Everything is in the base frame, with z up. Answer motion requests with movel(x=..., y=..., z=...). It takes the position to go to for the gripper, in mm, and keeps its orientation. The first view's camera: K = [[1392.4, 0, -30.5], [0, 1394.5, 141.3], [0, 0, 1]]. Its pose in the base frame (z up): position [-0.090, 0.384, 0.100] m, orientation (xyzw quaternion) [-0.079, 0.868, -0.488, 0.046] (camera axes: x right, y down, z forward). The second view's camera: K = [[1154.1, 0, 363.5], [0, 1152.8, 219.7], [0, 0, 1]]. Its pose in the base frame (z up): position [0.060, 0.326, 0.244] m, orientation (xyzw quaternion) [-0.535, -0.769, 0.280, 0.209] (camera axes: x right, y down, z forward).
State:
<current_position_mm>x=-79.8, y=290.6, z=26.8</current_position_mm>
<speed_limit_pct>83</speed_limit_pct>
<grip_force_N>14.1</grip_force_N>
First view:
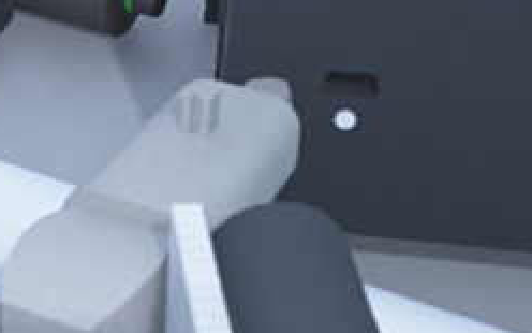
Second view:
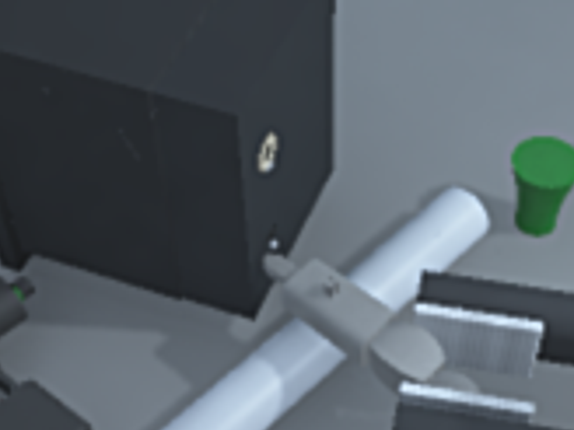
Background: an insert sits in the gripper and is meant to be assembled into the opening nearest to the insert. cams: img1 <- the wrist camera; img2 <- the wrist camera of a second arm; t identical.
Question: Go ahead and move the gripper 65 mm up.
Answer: movel(x=-79.8, y=290.6, z=91.8)
